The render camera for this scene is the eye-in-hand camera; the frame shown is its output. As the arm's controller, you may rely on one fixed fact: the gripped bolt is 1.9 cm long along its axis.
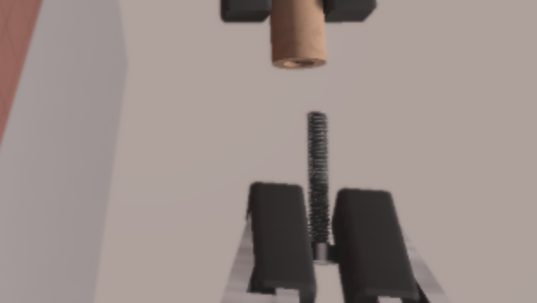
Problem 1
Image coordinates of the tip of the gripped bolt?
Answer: (317, 113)
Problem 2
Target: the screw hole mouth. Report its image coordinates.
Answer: (299, 63)
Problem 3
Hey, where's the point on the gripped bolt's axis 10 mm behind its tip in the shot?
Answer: (318, 188)
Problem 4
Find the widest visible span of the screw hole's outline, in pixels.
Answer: 24
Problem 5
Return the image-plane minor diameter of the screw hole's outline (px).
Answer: 5
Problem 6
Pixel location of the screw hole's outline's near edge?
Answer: (298, 61)
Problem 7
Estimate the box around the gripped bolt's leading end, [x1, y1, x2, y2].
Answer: [306, 110, 328, 116]
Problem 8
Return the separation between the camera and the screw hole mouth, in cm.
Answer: 11.1 cm
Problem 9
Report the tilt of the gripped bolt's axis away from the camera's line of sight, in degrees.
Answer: 76
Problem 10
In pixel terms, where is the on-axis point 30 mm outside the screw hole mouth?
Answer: (312, 288)
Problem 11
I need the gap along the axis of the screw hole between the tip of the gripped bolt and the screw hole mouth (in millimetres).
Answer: 7.5
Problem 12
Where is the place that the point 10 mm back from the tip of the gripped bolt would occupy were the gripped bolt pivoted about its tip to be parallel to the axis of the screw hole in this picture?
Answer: (322, 189)
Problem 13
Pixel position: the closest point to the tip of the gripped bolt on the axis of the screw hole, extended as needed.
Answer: (302, 116)
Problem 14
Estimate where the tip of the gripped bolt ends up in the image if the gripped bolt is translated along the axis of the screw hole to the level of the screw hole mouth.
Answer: (313, 60)
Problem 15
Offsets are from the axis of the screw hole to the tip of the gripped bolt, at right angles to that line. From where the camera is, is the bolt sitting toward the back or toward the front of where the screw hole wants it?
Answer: front
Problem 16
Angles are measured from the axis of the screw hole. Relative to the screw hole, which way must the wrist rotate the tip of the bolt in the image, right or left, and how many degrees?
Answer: Left, 3 degrees
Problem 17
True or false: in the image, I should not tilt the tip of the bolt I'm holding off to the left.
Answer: False
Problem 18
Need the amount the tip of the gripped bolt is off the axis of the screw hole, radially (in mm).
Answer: 2.8
